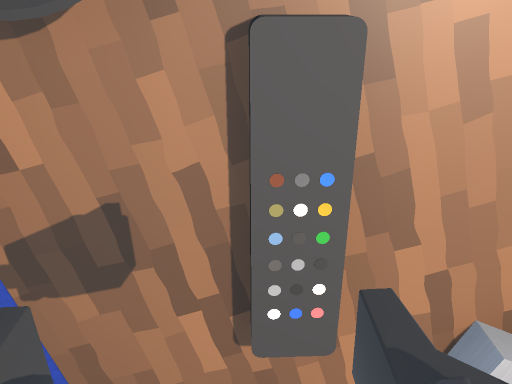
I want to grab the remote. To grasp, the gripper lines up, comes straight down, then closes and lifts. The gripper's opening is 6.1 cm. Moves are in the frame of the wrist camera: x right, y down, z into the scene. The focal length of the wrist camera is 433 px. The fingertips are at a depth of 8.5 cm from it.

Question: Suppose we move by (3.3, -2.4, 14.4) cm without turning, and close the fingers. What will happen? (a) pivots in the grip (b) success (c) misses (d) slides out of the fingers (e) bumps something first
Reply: b
